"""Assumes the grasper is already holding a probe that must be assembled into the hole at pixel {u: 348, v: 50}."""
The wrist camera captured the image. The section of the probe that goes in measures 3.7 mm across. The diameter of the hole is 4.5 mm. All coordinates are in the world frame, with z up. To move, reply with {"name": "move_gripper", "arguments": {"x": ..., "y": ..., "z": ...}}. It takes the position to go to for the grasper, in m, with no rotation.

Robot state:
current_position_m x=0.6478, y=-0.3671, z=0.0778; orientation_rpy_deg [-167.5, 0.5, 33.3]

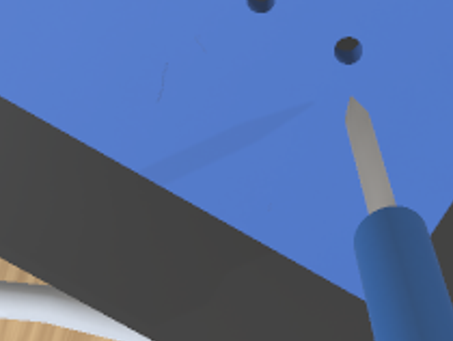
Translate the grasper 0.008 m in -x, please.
{"name": "move_gripper", "arguments": {"x": 0.6398, "y": -0.3671, "z": 0.0778}}
